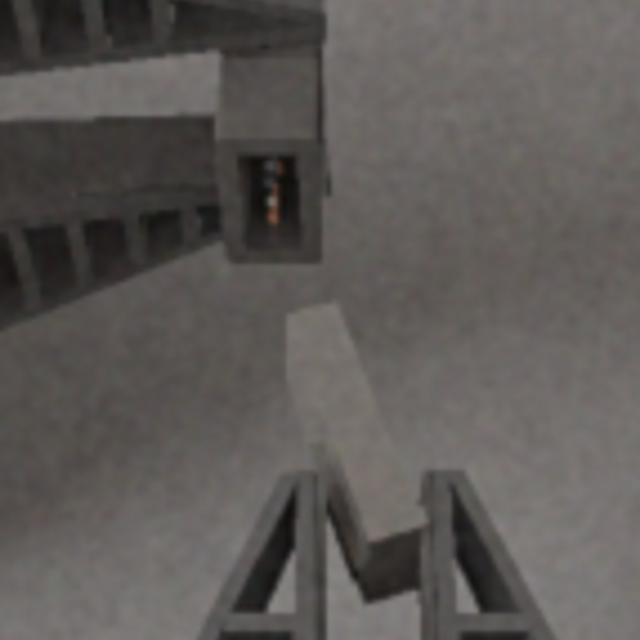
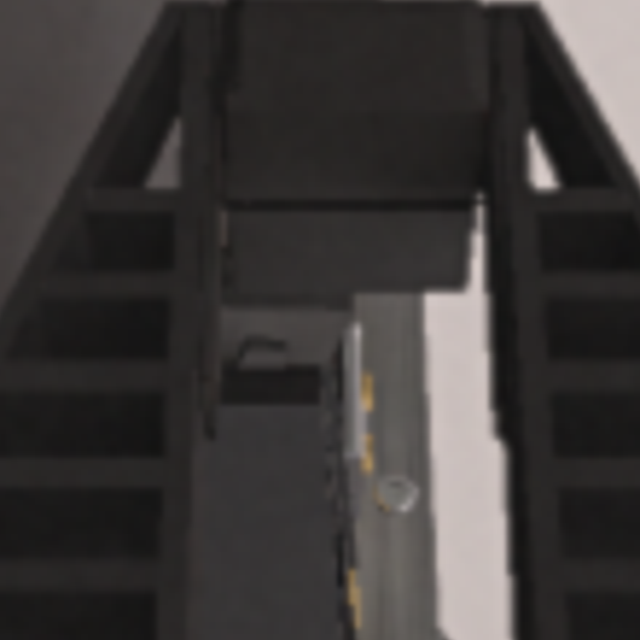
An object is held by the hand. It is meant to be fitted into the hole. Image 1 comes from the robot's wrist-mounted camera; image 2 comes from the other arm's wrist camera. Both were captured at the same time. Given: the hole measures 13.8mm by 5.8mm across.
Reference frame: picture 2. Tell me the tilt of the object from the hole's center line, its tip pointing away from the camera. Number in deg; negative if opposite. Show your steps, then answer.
Tip at (277, 281)
20 mm back along its center line: (259, 329)
If it were straight, that would be at (281, 399)
The difference has a component of 64.2 px further from the camera
At about 9.85 px/mm, that's 64.2 / 9.85 = 6.5 mm
Its rear end leans asin(6.5 / 20) = 19° that way, so its tip points nearer to the camera
Final answer: -19
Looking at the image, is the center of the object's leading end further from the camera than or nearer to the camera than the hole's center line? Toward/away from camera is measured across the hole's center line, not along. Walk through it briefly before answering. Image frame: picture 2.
Picture 2: tip at (277, 281), hole at (349, 237)
Picture 1: tip at (310, 343), hole at (270, 204)
Let g be the gap along the axis, d the offset away from picture 2's camera, and s the offset to the right in picture 2
s ≈ -5.6 mm
In picture 2 it looks 3.7 mm out along the axis: 0.54 g - 0.84 d - 0.03 s = 3.7
In picture 1 it looks 13.1 mm out along the axis: 0.74 g - 0.05 d - 0.67 s = 13.1
Solving: g = 12.9 mm, d = 4.1 mm
Final answer: Further
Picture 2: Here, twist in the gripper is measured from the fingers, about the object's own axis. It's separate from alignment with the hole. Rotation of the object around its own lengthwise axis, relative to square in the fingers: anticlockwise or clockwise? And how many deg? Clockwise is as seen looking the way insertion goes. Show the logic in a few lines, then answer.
Across its tip, its midline runs from (199, 279) to (356, 283)
Square in the fingers, that would run from (199, 277) to (356, 285)
So it's rolled about 1° clockwise
Final answer: 1 degree clockwise
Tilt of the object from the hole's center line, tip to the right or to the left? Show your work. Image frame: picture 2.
Tip at (277, 281)
20 mm back along its center line: (259, 329)
If it were straight, that would be at (281, 399)
The difference has a component of 22.0 px to the left
At about 11.02 px/mm, that's 22.0 / 11.02 = 2.0 mm
Its rear end leans asin(2.0 / 20) = 6° that way, so its tip points to the right
Final answer: Right
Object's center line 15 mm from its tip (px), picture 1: (360, 473)
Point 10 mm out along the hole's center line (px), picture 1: (267, 282)
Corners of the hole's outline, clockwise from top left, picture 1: (236, 154), (297, 154), (302, 250), (245, 250)
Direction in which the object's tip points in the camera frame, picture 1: [-0.33, -0.84, 0.42]
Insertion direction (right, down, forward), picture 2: [0.00, -0.63, -0.78]
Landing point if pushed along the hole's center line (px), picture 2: (275, 193)
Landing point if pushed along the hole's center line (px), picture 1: (312, 242)
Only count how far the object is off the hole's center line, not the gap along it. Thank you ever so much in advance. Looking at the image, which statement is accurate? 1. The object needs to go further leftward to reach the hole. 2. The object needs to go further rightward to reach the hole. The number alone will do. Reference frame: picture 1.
1
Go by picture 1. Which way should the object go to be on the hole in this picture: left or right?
left
